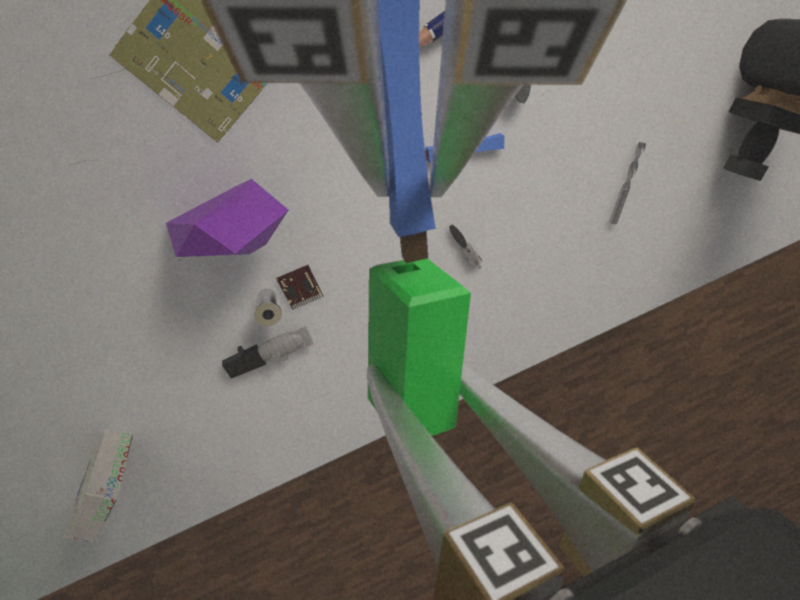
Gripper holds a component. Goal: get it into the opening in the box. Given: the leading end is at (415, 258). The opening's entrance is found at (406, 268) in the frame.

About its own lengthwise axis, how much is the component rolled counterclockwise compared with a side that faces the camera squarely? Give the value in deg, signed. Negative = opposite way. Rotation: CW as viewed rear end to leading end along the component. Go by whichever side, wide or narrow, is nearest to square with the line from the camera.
15

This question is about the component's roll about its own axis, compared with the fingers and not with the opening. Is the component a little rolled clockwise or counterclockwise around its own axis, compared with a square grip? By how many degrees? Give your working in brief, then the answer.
Across its leading end, its midline runs from (403, 260) to (426, 255)
Square in the fingers, that would run from (403, 258) to (427, 257)
So it's rolled about 17° counterclockwise
Final answer: Counterclockwise, 17°

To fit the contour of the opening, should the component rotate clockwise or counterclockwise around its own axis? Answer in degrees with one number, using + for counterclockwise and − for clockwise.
12

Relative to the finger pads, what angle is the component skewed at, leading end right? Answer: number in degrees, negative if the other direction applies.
5

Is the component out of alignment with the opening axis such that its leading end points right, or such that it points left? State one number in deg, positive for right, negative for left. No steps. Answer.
7

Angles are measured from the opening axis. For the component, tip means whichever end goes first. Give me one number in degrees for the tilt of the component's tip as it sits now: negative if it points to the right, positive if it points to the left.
-7°

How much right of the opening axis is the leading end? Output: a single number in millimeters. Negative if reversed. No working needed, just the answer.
2.4

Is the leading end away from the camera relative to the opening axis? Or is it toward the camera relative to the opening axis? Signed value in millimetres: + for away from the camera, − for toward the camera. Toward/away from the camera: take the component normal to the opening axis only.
-3.9

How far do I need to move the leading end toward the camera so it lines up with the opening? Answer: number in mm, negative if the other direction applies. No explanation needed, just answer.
-3.9

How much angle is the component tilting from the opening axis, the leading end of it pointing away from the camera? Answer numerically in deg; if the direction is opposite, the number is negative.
7

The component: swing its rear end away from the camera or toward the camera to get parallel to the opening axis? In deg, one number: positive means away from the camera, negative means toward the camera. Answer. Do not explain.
7

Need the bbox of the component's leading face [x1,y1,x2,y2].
[401, 252, 428, 264]

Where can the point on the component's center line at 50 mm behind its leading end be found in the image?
(398, 69)

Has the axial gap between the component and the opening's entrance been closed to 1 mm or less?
No

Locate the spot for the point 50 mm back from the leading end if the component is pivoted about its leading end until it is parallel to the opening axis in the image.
(426, 64)

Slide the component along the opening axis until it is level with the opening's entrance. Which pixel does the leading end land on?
(414, 274)

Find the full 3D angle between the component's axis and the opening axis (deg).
10°
